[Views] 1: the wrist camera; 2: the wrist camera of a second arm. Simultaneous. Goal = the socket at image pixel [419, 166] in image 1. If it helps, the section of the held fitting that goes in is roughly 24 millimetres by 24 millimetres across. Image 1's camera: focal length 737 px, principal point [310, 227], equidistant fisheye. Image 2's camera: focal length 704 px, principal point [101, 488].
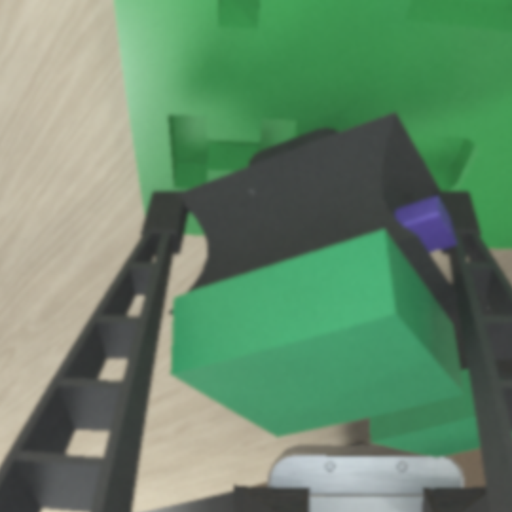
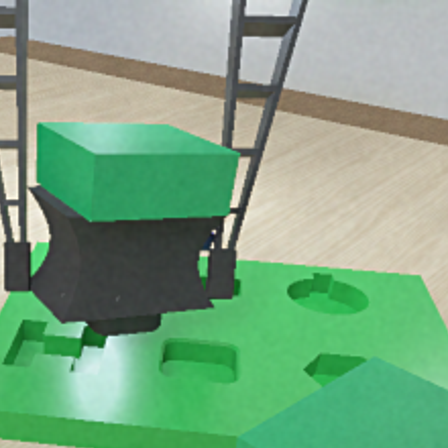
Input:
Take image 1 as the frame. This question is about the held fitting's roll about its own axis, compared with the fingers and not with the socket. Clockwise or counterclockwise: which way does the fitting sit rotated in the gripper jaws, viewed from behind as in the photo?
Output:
Counterclockwise
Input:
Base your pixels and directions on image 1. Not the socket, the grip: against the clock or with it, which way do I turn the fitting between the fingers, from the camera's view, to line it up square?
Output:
with
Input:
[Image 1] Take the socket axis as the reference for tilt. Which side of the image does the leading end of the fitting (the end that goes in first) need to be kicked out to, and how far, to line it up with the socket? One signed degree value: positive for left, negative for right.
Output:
-3°
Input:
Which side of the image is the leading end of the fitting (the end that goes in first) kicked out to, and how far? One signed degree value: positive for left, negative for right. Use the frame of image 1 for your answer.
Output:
3°
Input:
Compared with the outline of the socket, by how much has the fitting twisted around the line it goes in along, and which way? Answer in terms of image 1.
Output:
Anticlockwise, 32°.
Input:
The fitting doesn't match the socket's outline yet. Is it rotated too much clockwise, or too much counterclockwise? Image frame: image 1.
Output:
It's rotated too much counterclockwise.
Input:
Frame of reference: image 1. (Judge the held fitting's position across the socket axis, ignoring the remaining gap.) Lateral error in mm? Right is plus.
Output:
-26.9 mm
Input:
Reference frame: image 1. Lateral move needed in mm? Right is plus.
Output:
26.9 mm
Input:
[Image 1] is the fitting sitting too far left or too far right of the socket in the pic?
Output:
too far left
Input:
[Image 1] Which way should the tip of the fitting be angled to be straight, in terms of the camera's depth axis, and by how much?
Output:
Toward the camera, 5°
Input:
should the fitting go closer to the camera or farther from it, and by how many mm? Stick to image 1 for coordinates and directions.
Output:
farther from the camera, 13.2 mm
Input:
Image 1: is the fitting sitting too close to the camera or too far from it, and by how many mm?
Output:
too close to the camera, 13.2 mm
